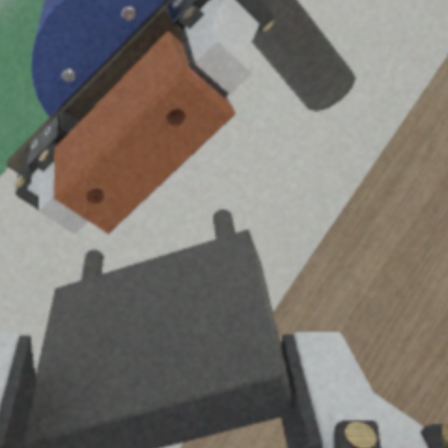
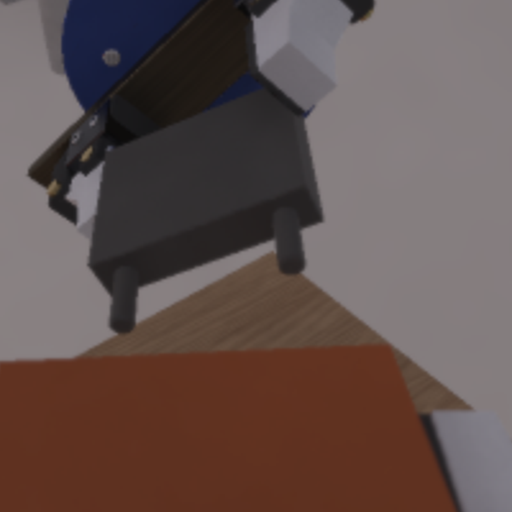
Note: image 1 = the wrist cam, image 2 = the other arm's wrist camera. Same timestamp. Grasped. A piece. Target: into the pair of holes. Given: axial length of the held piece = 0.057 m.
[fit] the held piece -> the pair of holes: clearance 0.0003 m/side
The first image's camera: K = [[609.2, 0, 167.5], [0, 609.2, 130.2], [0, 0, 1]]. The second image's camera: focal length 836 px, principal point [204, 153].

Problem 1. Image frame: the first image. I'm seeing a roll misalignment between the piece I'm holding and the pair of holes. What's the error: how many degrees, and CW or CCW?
26° CW
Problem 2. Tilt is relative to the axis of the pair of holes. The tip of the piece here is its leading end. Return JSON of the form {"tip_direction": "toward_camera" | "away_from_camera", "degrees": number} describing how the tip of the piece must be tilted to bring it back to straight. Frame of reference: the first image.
{"tip_direction": "toward_camera", "degrees": 4}
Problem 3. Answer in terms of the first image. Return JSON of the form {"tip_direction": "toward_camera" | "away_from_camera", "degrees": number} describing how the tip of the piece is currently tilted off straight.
{"tip_direction": "away_from_camera", "degrees": 4}
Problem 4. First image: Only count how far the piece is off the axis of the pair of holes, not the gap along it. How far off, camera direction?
5.9 mm too far from the camera.
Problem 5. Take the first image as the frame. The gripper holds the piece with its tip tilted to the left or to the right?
The tip is tilted to the right.
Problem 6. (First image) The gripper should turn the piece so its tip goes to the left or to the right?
So the tip goes to the left.
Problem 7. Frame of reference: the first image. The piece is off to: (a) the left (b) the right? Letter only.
b
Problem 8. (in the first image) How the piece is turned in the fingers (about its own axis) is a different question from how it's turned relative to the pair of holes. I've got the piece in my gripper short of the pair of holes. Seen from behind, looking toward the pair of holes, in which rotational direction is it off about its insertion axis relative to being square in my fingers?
Counter-clockwise
